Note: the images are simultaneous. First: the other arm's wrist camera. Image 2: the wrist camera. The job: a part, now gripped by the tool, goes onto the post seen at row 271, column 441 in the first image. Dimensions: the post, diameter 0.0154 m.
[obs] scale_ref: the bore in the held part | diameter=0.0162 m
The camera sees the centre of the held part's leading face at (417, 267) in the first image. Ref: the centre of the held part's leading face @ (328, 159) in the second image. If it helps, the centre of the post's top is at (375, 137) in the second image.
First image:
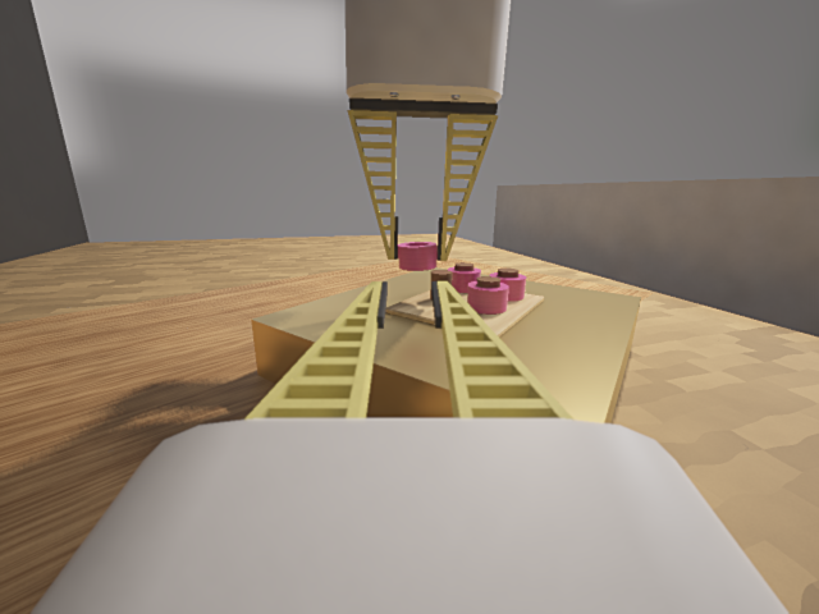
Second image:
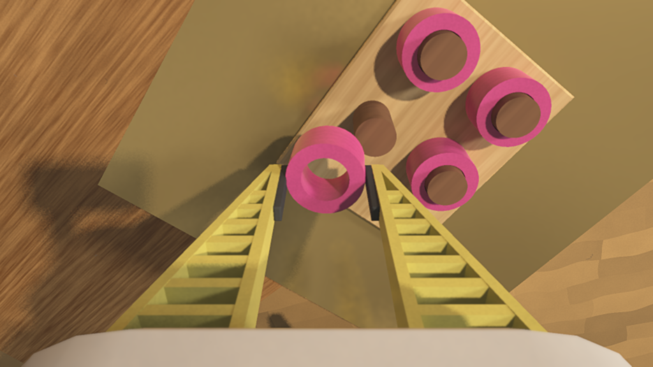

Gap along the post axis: 5 mm
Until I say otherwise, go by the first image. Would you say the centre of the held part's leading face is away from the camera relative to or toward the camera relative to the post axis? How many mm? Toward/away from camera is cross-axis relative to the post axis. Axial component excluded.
8 mm toward
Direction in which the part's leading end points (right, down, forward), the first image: [0.04, 0.96, 0.29]
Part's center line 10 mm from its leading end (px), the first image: (417, 252)
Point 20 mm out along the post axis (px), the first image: (442, 243)
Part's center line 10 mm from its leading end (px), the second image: (326, 172)
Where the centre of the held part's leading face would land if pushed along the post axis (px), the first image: (417, 273)
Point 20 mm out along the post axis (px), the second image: (380, 161)
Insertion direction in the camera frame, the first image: [-0.01, 0.96, 0.28]
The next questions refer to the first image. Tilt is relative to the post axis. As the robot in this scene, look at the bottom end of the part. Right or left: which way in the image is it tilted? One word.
right
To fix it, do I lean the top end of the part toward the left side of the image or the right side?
Right side
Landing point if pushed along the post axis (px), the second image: (328, 154)
